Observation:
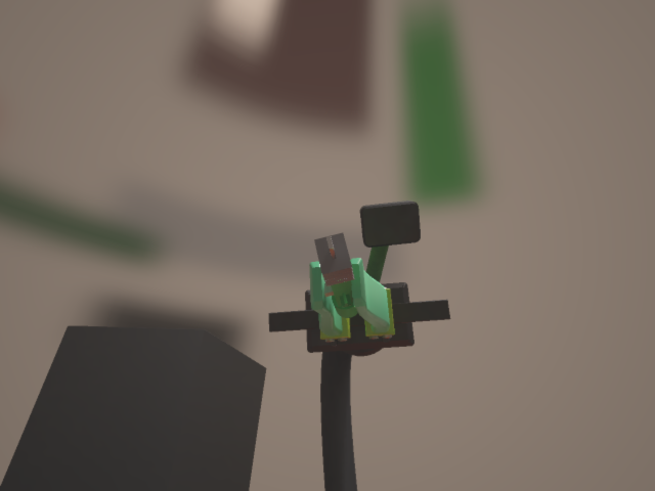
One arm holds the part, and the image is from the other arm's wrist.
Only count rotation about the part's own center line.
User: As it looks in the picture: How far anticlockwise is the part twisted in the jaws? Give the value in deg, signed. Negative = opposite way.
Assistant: +10
